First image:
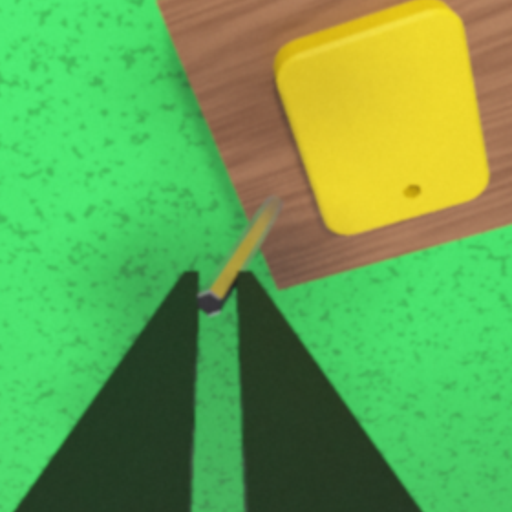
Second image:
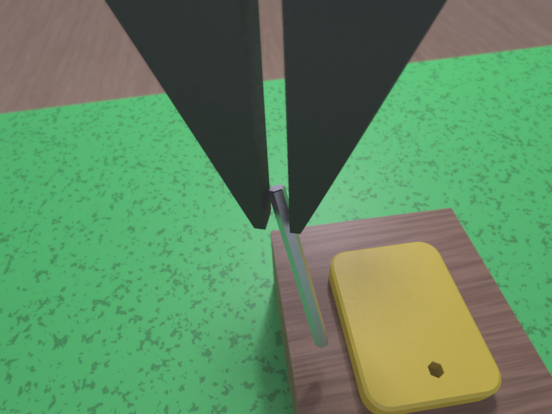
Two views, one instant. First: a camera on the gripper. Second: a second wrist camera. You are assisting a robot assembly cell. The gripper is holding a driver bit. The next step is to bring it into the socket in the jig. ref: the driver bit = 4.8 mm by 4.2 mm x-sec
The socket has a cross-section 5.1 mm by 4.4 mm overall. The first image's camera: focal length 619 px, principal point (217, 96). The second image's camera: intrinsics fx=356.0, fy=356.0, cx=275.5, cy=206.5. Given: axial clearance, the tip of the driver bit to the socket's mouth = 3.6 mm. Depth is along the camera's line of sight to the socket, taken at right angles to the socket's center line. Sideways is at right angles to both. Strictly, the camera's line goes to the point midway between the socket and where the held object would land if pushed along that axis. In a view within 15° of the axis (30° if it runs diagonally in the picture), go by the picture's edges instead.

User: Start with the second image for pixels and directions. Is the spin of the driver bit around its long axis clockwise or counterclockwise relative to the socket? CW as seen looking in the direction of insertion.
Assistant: clockwise
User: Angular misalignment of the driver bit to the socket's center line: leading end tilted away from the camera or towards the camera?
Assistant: towards
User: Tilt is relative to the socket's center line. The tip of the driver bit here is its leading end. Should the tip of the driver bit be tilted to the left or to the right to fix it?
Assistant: The tip should be tilted to the left.
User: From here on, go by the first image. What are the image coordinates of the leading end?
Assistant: (274, 203)
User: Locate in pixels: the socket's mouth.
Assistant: (412, 192)
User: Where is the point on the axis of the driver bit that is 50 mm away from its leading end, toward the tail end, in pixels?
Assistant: (221, 284)
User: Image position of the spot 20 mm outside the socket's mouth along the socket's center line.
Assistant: (438, 243)
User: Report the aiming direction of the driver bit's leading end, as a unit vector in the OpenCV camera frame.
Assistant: [0.28, -0.13, 0.95]
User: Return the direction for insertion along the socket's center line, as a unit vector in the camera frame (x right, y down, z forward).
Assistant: [-0.04, -0.47, 0.88]
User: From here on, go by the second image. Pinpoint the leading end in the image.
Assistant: (322, 342)
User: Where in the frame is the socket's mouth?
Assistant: (436, 369)
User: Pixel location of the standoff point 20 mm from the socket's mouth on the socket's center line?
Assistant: (458, 348)
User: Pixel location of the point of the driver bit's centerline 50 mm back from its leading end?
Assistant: (283, 213)
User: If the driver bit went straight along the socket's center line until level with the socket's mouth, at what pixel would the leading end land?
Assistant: (321, 346)
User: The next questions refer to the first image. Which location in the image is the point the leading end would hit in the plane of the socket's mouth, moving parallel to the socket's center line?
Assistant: (272, 194)
